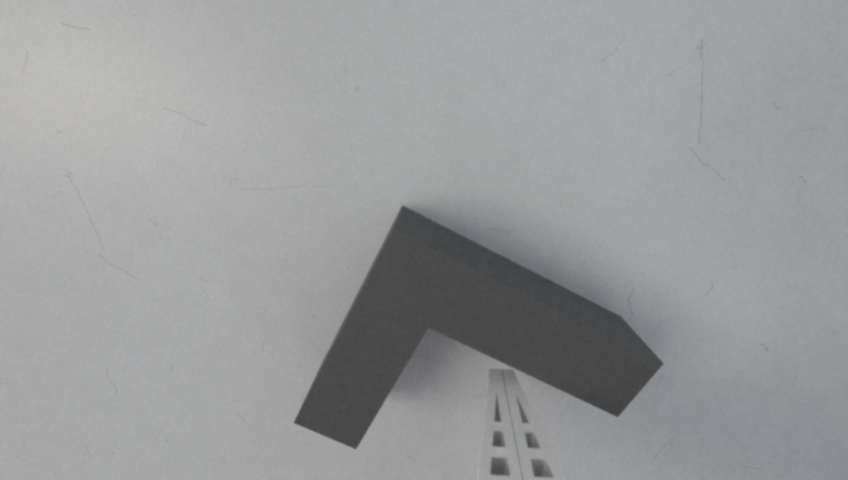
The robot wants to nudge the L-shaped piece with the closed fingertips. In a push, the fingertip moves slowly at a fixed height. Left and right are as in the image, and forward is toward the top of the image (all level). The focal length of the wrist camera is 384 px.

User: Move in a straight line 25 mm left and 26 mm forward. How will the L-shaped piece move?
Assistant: It slides along with almost no turn.

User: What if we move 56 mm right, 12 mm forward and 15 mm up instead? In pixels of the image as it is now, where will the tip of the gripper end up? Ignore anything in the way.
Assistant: (739, 382)

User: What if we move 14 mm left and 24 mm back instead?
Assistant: (450, 441)
